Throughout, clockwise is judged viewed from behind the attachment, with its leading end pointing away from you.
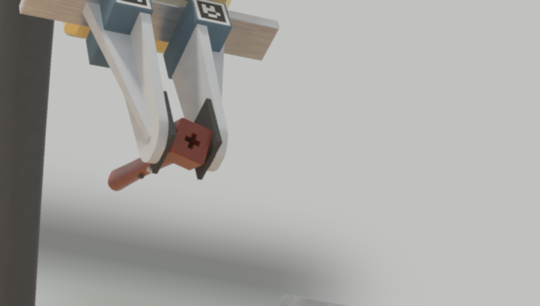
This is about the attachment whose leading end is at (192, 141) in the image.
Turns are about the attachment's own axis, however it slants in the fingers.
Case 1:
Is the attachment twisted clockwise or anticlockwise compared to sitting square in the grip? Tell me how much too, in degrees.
anticlockwise, 16°
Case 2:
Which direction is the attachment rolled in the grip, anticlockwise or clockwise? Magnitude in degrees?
anticlockwise, 16°
